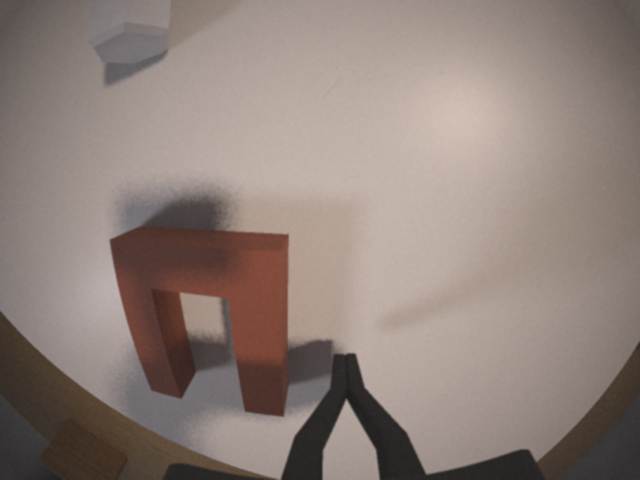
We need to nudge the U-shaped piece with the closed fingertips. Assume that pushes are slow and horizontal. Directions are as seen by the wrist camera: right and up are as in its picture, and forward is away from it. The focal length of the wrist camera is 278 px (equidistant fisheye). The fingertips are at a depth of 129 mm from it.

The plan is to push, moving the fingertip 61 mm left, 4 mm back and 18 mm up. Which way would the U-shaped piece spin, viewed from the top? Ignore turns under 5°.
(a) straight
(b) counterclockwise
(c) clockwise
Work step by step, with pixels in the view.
The push goes from [344, 361] to [220, 327].
In the view, it goes mostly left.
The center of mass is at [203, 317]. Projected to the push's height, it's at [199, 322].
The push's line passes through the center of mass.
Pushing left, through the center of mass, slides it with almost no turn.
Answer: a
